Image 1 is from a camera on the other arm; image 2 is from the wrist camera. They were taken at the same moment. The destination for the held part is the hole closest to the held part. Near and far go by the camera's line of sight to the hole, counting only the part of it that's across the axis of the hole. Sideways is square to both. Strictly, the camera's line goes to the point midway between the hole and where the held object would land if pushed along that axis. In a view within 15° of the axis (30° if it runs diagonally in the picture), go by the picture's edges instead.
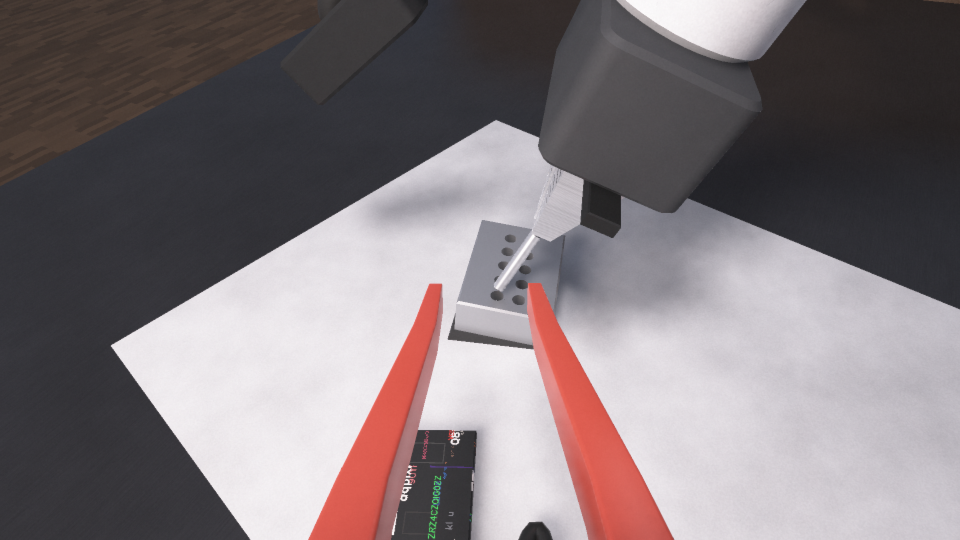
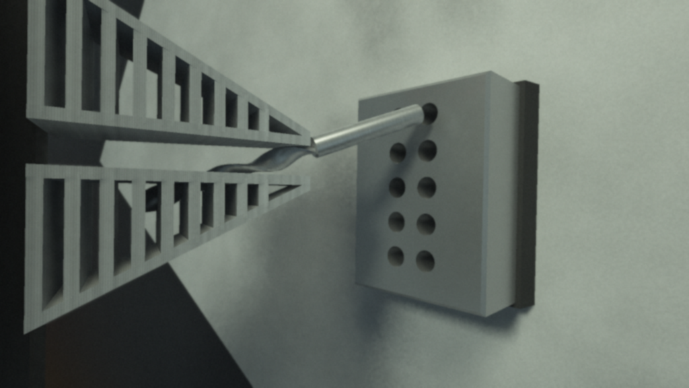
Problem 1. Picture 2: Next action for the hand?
Swing the held part's back end 27 degrees toward the top of the picture and 16 degrees toward the viewer, pivoting on its leading end. Shift the held part 0.6 mm toward the top of the picture. Then guide it straight in.

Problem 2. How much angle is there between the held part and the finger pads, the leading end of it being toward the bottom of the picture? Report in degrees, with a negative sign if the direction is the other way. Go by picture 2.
-20
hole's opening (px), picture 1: (497, 295)
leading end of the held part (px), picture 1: (498, 288)
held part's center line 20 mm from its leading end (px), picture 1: (519, 257)
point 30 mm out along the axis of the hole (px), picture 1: (503, 252)
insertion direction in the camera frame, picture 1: [-0.08, 0.70, 0.71]
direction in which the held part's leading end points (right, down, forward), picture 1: [-0.51, 0.76, 0.39]
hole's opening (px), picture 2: (428, 114)
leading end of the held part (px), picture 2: (419, 113)
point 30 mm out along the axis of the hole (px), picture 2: (361, 95)
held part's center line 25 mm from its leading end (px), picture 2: (343, 137)
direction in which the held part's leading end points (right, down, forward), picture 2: [0.88, -0.33, 0.33]
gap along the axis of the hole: 4.8 mm
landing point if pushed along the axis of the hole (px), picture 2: (428, 116)
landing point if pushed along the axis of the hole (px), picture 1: (497, 294)

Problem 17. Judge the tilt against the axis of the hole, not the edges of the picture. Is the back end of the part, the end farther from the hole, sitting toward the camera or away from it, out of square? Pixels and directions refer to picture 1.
Away from it
